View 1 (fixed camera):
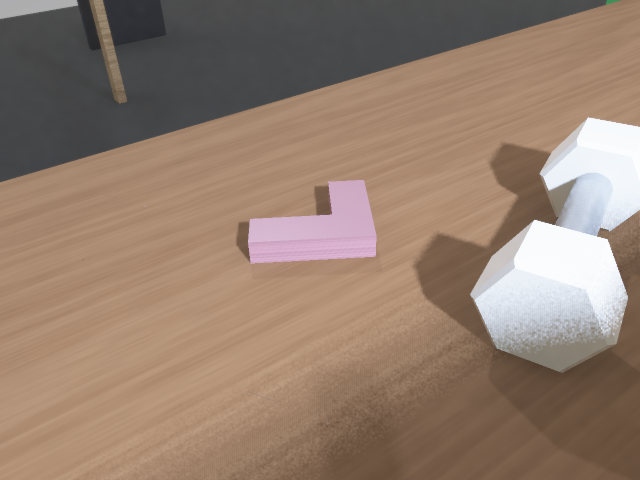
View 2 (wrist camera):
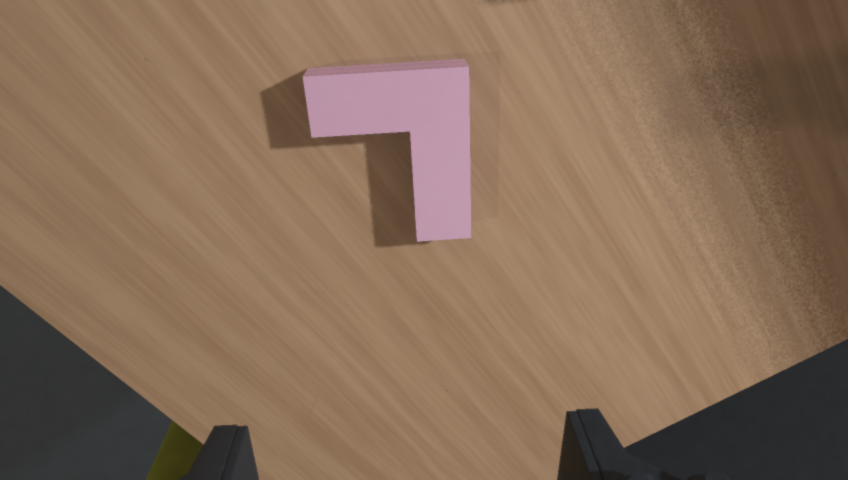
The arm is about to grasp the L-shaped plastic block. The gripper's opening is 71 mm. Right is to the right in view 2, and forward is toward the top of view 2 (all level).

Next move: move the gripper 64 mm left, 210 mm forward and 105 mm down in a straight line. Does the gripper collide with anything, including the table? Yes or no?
No
